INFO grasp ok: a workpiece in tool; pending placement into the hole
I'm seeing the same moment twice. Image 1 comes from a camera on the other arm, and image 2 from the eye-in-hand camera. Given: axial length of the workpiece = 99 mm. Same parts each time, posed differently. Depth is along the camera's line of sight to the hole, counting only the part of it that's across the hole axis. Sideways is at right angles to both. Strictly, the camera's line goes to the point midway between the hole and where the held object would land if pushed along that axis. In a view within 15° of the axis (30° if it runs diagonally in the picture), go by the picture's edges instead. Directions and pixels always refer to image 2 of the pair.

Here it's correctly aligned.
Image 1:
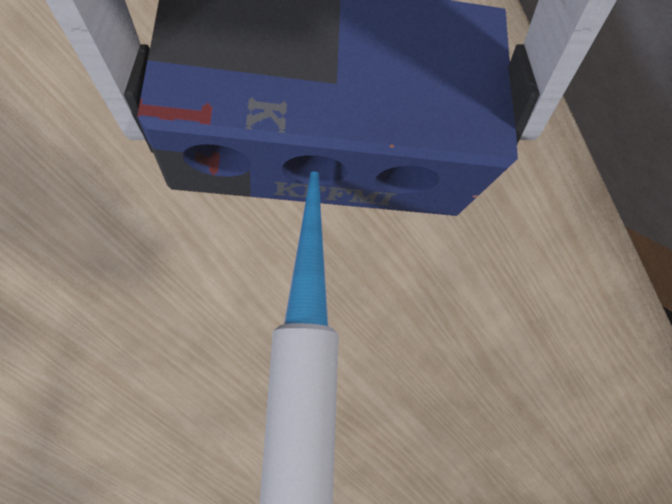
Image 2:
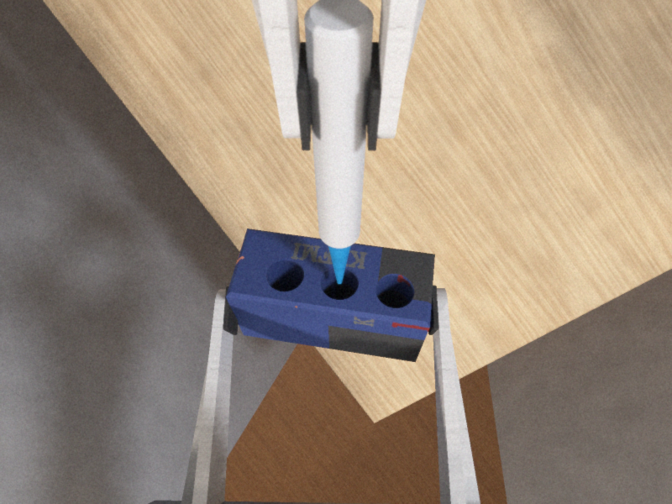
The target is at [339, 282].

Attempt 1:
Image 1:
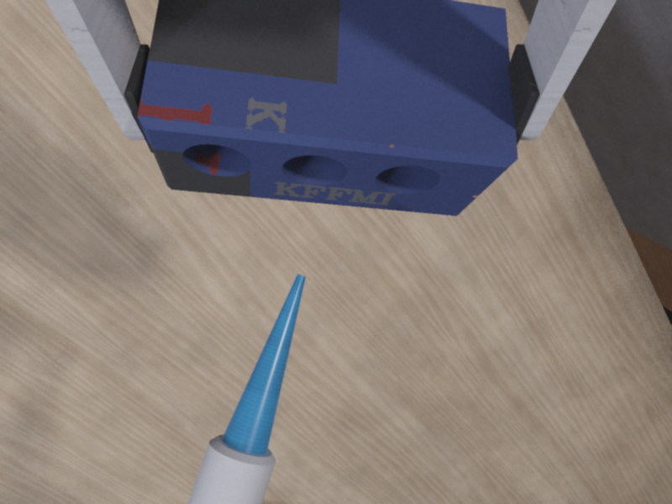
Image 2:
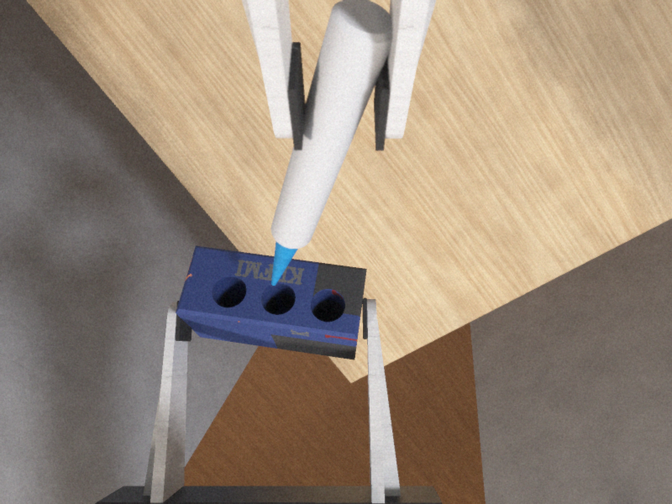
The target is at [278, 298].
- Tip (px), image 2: [273, 283]
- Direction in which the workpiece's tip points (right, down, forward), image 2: [-0.27, 0.52, 0.81]

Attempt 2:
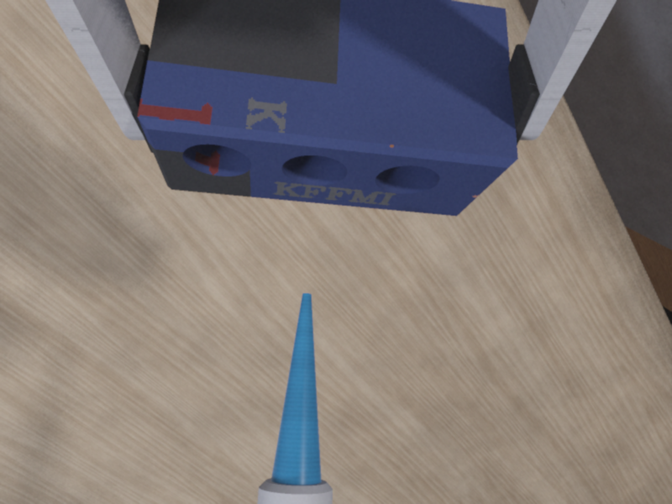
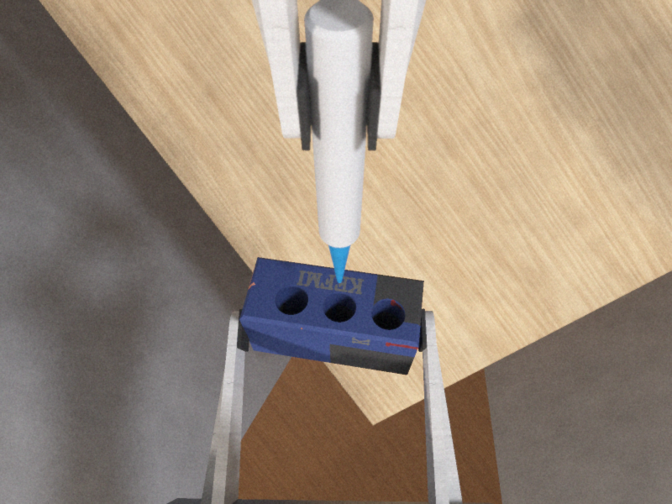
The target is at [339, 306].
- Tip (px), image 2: [339, 280]
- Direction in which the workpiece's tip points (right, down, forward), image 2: [0.01, 0.51, 0.86]

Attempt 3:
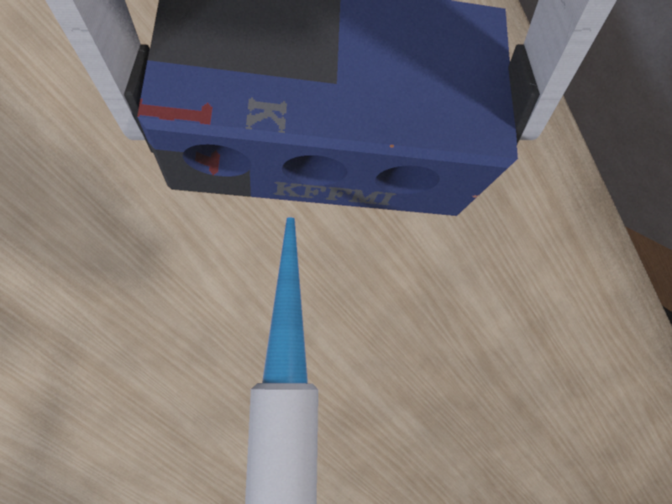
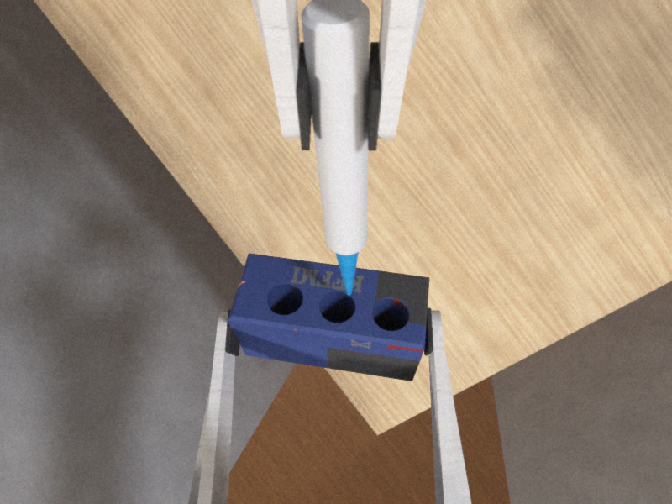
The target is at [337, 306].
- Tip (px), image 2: [349, 293]
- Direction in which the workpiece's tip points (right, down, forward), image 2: [0.05, 0.56, 0.82]

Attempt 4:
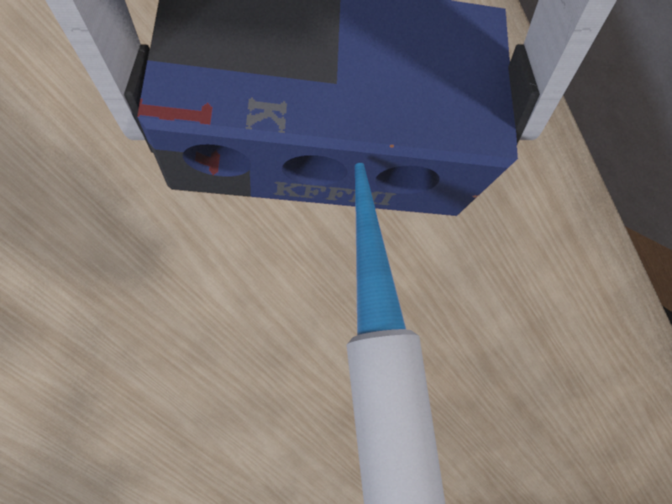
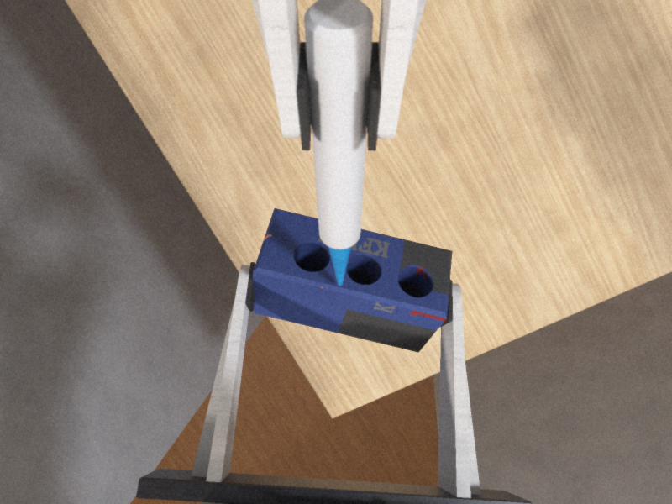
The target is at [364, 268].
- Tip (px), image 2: [340, 283]
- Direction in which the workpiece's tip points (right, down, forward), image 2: [0.01, 0.52, 0.85]
